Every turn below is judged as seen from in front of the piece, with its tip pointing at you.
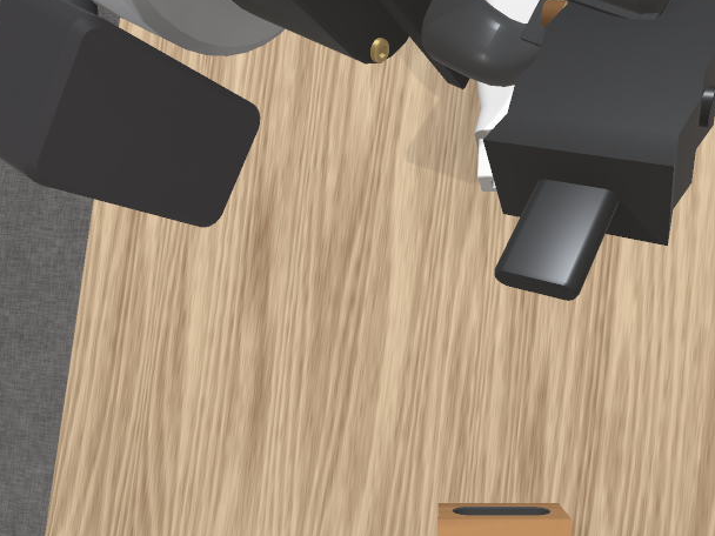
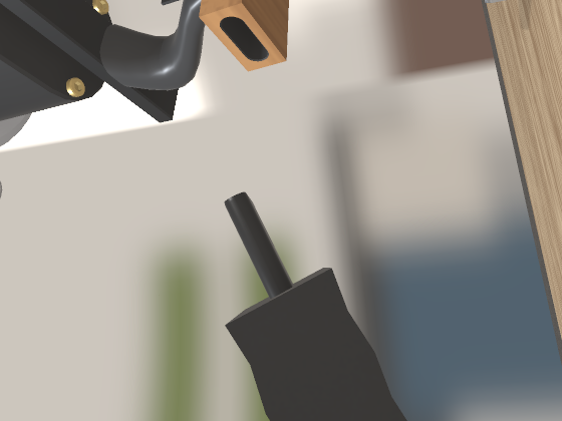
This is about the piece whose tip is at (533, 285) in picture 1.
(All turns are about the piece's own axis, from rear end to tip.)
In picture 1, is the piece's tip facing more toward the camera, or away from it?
toward

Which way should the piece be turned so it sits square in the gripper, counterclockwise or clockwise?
clockwise
